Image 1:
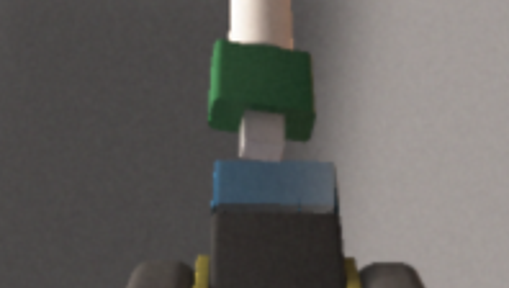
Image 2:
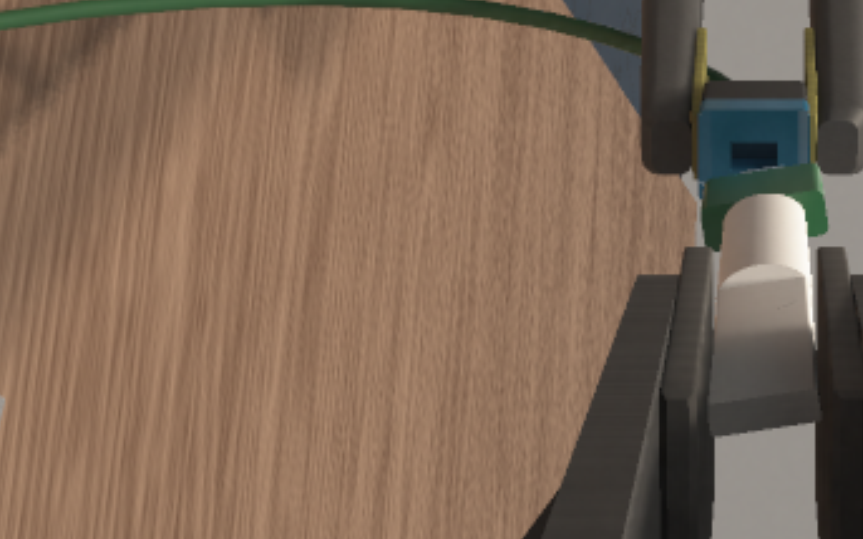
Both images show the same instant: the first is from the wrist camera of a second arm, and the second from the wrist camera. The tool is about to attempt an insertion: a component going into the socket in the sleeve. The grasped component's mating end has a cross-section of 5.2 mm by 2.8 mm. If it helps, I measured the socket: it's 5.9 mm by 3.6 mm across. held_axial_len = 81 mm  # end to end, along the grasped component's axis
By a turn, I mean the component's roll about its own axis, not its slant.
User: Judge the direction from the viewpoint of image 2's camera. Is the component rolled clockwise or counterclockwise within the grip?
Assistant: counterclockwise

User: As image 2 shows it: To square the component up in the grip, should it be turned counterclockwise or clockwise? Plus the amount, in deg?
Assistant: 9 deg clockwise
